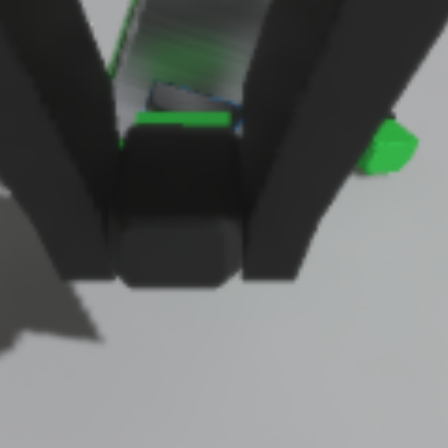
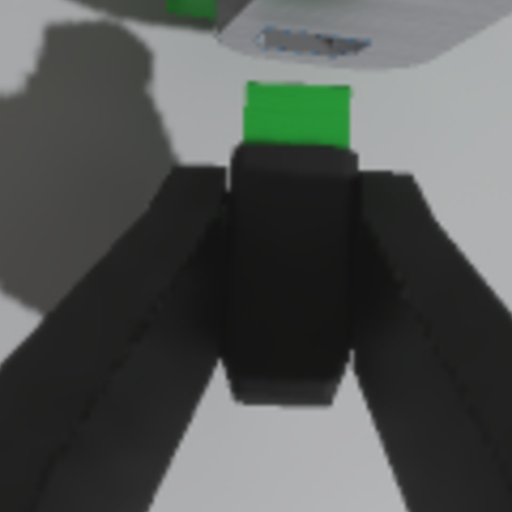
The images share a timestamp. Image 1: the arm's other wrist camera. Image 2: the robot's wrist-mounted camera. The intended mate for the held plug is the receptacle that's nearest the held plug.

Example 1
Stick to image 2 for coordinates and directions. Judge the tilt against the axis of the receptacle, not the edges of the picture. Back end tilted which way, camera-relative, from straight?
Toward the camera.
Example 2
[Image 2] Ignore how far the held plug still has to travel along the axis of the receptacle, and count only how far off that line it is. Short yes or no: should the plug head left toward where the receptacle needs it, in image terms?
No
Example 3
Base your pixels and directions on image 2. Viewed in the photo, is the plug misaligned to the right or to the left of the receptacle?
Left
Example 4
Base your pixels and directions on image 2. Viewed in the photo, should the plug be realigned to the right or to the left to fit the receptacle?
Right
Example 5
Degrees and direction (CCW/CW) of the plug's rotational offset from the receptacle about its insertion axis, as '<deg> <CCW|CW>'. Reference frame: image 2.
18.5 CCW
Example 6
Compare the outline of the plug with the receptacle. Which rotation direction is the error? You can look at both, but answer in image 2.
Counterclockwise
